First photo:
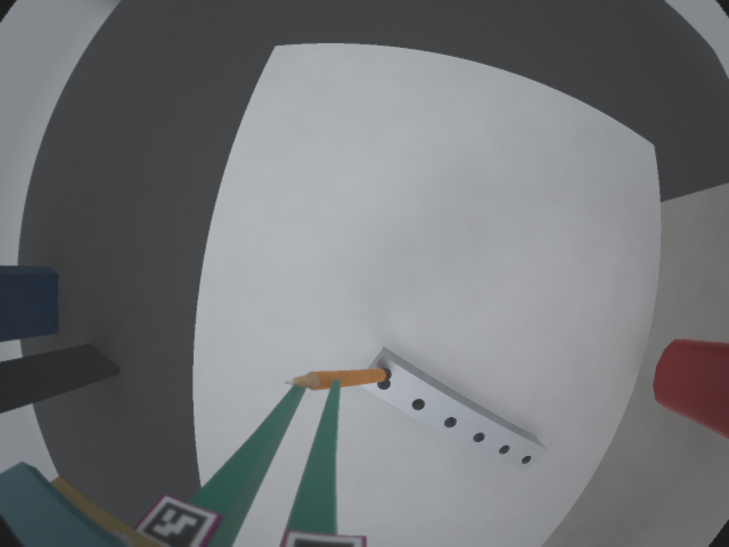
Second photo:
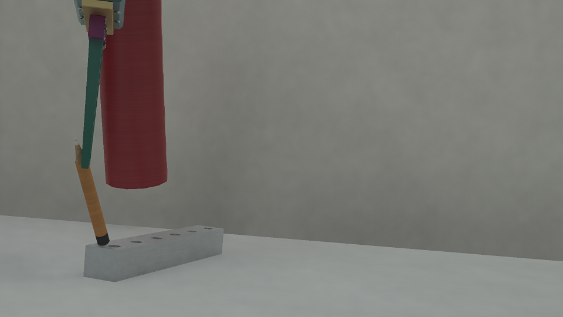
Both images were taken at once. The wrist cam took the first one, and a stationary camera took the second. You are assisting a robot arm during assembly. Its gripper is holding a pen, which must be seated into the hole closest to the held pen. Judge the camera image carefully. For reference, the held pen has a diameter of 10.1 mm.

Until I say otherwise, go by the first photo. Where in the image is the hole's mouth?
[383, 383]
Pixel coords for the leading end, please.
[386, 374]
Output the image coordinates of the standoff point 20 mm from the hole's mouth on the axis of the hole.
[382, 394]
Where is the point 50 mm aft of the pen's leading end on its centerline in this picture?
[347, 378]
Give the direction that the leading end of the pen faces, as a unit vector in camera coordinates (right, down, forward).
[0.53, 0.27, 0.81]
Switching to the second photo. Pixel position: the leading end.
[103, 242]
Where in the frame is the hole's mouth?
[114, 246]
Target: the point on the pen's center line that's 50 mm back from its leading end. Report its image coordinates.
[90, 192]
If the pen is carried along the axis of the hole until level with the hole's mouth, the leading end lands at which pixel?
[103, 245]
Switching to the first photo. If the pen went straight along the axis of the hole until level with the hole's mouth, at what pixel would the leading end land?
[386, 373]
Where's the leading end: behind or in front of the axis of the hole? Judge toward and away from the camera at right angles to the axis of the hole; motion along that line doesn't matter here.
In front
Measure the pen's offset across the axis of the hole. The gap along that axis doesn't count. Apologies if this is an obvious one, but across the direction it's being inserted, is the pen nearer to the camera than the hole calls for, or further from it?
nearer
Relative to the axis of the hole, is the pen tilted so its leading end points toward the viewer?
No
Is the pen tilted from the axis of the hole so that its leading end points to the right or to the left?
Right
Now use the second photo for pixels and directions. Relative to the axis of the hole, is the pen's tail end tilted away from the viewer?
No
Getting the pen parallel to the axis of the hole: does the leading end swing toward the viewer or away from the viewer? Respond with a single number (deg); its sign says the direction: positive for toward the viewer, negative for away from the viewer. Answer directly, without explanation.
27
